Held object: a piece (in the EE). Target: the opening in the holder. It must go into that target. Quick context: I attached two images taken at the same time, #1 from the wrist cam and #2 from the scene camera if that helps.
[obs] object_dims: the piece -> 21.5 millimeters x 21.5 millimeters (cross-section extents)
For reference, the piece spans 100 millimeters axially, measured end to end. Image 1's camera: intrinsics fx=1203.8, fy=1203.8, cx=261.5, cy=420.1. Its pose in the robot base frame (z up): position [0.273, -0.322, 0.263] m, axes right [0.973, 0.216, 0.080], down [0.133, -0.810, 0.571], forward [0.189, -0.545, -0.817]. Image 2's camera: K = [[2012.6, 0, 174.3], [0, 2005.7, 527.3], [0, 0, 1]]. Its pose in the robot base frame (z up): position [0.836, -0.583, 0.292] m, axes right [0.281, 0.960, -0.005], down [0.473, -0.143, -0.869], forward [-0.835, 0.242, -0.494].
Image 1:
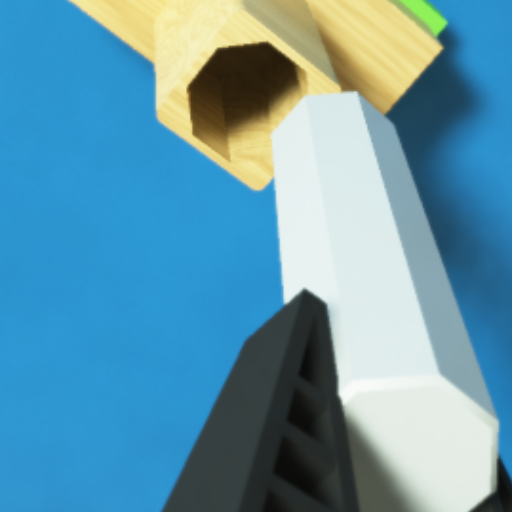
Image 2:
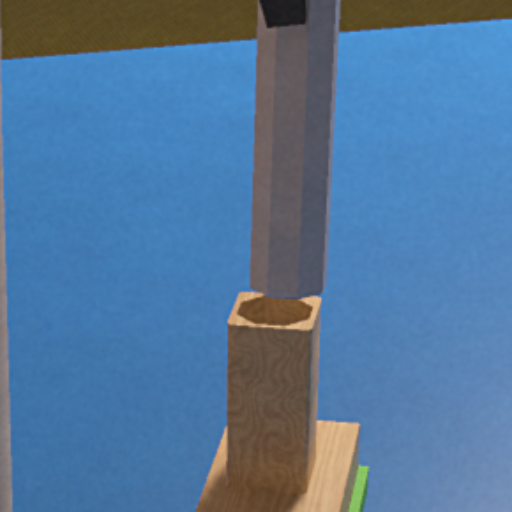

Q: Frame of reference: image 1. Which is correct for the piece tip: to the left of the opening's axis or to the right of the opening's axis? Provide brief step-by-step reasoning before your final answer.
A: Tip at (333, 152), opening at (249, 104)
Gap along the axis ≈ 13.4 mm
Pushed straight in, it lands at (324, 124)
Its miss has a component of 66.9 px right
Scale that way ≈ 5.4 px/mm
Offset = 66.9 / 5.4 = 12.4 mm
So: Right
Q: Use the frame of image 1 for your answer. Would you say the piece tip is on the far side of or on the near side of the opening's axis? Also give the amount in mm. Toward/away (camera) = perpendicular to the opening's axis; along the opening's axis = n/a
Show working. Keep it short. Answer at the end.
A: Image 1: tip at (333, 152), opening at (249, 104)
Image 2: tip at (288, 287), opening at (274, 310)
Let g be the gap along the axis, d the offset away from image 1's camera, and s the offset to the right in image 1
s ≈ 12.4 mm
In image 1 it looks 11.1 mm out along the axis: 0.35 g + 0.93 d - 0.07 s = 11.1
In image 2 it looks 6.7 mm out along the axis: 0.92 g - 0.29 d - 0.27 s = 6.7
Solving: g = 13.4 mm, d = 7.8 mm
So: 7.8 mm to the far side
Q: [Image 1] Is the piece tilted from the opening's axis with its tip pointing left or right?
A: Right
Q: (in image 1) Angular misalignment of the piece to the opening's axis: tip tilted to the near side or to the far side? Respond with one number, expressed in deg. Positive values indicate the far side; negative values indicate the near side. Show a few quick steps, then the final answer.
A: Tip at (333, 152)
50 mm back along its center line: (357, 270)
If it were straight, that would be at (377, 286)
The difference has a component of 20.4 px to the near side
At about 6.07 px/mm, that's 20.4 / 6.07 = 3.4 mm
Its tail end leans asin(3.4 / 50) = 4° that way, so its tip points to the far side
So: 4
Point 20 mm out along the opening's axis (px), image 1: (257, 145)
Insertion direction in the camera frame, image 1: [-0.08, -0.57, 0.82]
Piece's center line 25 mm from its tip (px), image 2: (291, 205)
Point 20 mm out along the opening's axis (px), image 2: (276, 248)
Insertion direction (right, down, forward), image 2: [0.00, 0.87, 0.49]
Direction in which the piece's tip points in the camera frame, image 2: [-0.01, 0.91, 0.42]
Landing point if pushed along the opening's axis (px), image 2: (287, 329)
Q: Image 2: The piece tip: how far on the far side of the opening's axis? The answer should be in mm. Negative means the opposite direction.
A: -14.2
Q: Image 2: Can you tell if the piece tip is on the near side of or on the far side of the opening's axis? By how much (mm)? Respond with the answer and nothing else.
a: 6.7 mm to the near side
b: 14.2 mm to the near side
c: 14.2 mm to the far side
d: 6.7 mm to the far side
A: b
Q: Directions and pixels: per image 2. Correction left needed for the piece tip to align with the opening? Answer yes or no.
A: Yes
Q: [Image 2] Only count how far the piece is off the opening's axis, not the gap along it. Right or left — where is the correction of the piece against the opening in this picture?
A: Left
